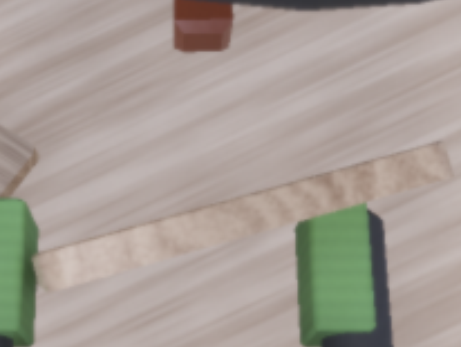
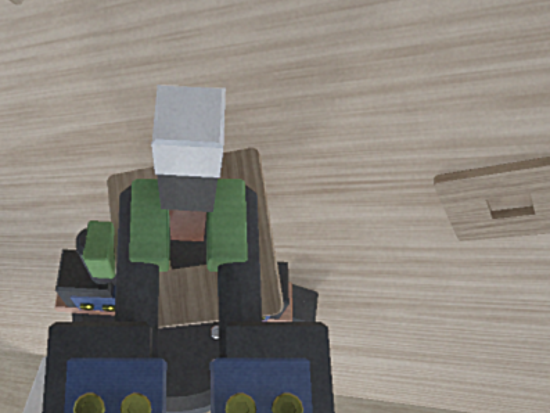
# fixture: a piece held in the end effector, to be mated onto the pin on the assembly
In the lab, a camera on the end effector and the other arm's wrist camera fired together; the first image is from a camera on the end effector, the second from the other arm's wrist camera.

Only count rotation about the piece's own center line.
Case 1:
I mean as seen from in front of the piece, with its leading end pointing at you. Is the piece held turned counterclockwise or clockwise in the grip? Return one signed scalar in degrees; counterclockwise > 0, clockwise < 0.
11
